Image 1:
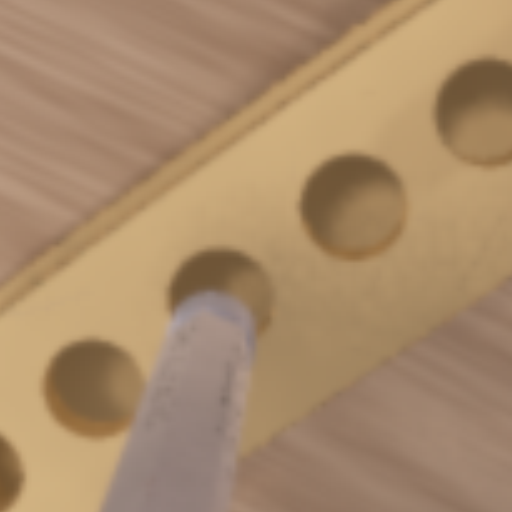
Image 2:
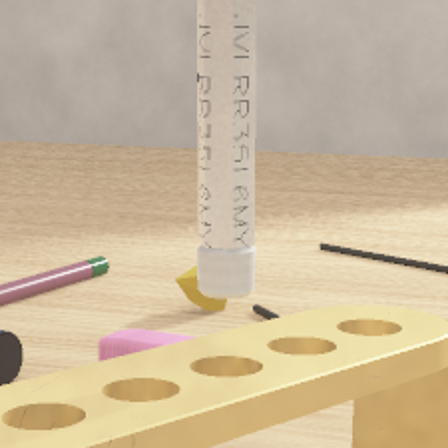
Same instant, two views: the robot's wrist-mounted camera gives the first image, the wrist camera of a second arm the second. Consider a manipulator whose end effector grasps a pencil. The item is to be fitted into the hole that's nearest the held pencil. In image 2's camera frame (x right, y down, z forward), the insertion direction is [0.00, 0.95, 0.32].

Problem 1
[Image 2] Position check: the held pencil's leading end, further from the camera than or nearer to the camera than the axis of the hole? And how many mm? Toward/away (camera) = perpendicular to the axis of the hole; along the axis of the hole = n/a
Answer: Further, 0.7 mm

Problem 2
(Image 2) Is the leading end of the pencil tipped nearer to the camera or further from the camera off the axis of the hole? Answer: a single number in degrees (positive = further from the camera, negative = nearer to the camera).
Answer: 0.1
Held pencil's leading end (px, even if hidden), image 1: (213, 332)
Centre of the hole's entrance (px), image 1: (221, 300)
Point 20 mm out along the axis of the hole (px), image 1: (210, 339)
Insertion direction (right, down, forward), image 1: [0.12, -0.29, 0.95]
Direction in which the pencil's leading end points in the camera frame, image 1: [0.11, -0.29, 0.95]
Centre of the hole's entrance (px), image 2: (226, 366)
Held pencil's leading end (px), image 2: (226, 293)
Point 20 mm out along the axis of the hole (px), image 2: (226, 263)
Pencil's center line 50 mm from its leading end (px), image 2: (226, 16)
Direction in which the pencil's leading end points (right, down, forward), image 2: [0.00, 0.95, 0.32]
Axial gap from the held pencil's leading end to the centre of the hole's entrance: 14.1 mm
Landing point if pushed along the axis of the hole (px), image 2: (226, 365)
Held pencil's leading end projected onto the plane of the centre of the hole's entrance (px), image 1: (220, 305)

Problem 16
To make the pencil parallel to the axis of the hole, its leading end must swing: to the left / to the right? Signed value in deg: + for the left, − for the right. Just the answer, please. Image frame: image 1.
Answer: -0.3
